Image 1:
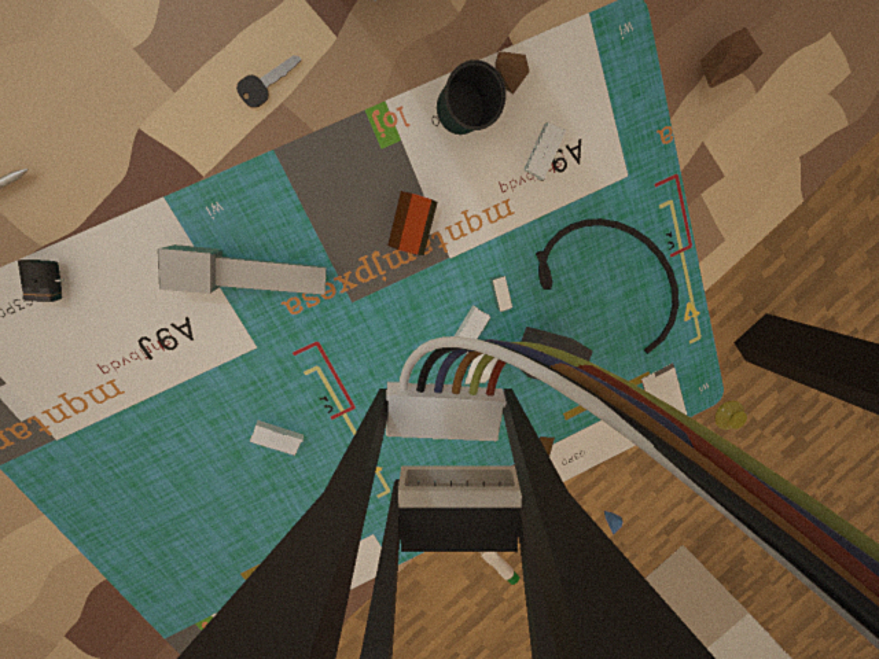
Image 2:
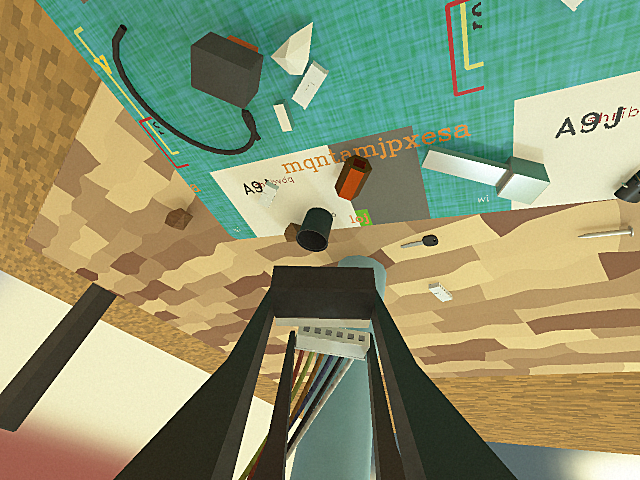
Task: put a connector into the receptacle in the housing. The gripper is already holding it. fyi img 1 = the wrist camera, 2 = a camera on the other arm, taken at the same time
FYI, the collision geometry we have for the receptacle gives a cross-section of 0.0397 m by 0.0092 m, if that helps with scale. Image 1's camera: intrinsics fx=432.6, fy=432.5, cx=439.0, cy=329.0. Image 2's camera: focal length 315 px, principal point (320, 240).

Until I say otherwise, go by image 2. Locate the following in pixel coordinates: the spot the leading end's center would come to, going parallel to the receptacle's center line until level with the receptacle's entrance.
(335, 314)
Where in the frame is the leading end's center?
(334, 333)
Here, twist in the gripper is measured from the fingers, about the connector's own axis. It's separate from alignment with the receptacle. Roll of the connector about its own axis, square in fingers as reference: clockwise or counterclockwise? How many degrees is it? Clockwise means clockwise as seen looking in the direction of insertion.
Counterclockwise, 5.5°
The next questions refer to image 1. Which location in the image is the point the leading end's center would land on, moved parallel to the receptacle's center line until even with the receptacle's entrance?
(441, 477)
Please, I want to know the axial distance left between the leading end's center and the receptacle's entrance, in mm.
19.6 mm
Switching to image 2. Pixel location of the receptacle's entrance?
(322, 314)
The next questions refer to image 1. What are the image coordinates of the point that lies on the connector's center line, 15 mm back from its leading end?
(446, 394)
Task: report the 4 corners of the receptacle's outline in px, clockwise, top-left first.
(406, 469), (511, 469), (515, 486), (404, 486)
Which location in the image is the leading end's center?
(441, 432)
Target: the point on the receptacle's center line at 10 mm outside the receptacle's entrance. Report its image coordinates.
(459, 455)
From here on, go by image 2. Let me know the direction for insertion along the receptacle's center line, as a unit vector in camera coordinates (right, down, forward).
[0.00, -0.70, -0.71]
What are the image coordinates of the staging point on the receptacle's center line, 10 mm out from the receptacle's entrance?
(322, 324)
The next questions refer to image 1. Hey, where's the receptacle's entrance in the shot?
(459, 477)
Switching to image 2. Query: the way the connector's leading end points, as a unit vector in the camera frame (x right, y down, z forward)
[0.12, -0.69, -0.71]
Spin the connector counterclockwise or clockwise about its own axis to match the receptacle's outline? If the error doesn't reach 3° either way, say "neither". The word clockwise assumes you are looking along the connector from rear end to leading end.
Clockwise
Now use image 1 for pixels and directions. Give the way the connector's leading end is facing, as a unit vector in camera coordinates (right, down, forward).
[-0.11, 0.93, 0.35]
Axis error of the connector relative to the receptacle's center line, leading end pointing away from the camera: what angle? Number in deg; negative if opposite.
-0.2
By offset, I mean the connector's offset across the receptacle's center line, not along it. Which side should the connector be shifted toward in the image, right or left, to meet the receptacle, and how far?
Right, 6.5 mm
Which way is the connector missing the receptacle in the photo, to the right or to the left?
It's missing it to the left.
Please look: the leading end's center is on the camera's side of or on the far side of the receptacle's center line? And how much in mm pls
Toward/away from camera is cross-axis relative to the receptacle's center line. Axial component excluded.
Far side, 0.3 mm
